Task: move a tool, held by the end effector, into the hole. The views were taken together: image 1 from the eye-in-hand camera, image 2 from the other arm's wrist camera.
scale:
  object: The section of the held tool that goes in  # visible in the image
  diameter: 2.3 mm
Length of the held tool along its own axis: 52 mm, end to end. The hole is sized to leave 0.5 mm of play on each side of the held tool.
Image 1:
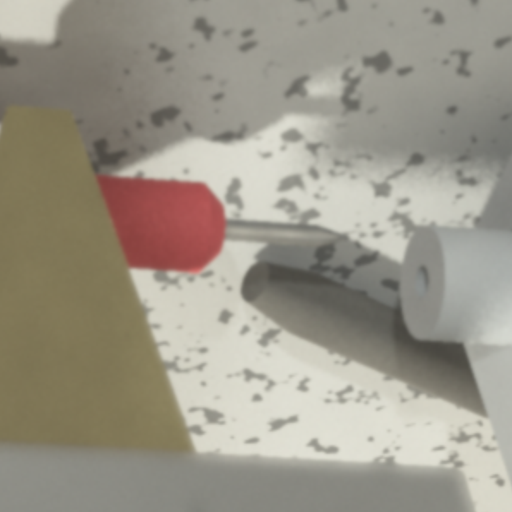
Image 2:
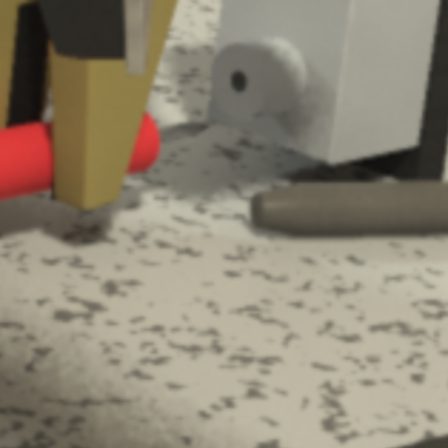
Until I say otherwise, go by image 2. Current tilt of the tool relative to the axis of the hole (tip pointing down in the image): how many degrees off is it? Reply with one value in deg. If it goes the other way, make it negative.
0
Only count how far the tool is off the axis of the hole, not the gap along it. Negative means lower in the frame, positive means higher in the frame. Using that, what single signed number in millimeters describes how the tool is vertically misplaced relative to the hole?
-5.8 mm
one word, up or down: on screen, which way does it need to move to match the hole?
up
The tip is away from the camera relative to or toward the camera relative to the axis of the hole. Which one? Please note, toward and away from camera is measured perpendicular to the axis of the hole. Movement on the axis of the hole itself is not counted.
away
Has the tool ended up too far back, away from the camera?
Yes
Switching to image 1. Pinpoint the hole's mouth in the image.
[421, 281]
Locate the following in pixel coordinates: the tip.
[348, 237]
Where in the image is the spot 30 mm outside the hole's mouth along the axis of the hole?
[127, 262]
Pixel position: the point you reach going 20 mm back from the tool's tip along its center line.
[159, 224]
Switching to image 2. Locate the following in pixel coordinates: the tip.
[208, 125]
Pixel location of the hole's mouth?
[238, 81]
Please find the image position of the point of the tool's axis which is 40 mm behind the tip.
[11, 162]
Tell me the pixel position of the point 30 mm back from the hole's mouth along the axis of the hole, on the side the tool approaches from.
[98, 104]
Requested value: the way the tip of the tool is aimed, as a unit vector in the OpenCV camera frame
[0.63, -0.11, 0.77]
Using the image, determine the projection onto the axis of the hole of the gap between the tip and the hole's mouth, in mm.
6.2 mm
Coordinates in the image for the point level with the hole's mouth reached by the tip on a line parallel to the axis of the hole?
[236, 120]
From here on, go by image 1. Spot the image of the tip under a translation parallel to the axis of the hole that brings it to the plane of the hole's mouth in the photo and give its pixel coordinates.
[406, 241]
